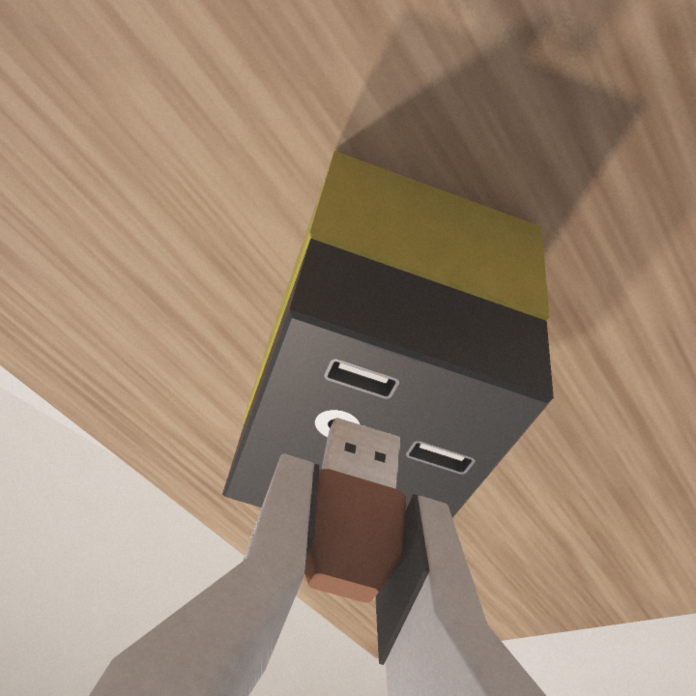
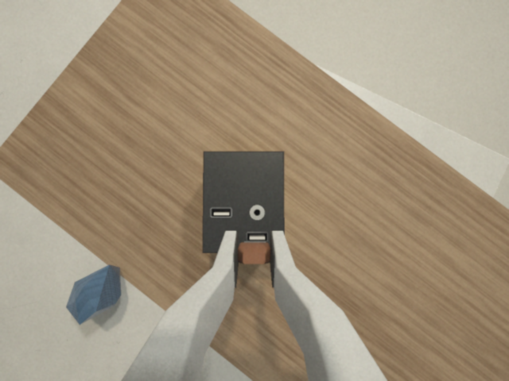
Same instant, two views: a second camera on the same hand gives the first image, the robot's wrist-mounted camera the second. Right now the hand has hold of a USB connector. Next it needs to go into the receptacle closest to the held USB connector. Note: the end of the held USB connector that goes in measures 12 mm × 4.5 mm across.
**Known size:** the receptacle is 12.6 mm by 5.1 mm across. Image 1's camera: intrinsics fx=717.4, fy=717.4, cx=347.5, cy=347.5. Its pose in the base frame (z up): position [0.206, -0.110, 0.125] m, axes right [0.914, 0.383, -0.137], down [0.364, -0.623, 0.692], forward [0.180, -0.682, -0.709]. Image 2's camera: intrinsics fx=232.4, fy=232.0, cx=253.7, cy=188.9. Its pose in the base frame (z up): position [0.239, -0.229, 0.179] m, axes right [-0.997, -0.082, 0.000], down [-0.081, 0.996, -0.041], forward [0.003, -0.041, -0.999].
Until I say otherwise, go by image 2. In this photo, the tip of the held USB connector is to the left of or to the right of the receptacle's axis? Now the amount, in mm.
Left, 2 mm
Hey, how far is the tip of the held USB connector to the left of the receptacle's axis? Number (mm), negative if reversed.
2
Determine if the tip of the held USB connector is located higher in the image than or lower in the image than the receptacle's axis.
Lower
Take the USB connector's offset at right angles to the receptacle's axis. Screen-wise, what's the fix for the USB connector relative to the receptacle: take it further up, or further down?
Take it further up on the screen.
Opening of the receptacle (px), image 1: (361, 379)
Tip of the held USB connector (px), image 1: (364, 433)
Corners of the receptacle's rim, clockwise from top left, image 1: (334, 360), (397, 381), (387, 397), (326, 377)
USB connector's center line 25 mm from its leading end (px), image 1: (346, 563)
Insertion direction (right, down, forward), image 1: [0.14, -0.69, 0.71]
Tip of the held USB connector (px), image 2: (254, 245)
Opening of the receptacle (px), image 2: (257, 236)
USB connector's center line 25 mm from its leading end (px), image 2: (254, 256)
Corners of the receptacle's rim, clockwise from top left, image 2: (247, 232), (267, 232), (267, 240), (247, 240)
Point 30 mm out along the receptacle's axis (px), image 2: (257, 246)
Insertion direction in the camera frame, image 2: [0.00, 0.04, 1.00]
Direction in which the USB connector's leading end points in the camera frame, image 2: [0.01, 0.04, 1.00]
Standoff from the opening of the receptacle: 14 mm
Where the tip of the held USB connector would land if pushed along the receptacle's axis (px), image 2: (254, 240)
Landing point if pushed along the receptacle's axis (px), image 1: (373, 374)
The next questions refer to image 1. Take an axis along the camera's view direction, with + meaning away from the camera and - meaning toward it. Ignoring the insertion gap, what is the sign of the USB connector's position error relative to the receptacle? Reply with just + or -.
-
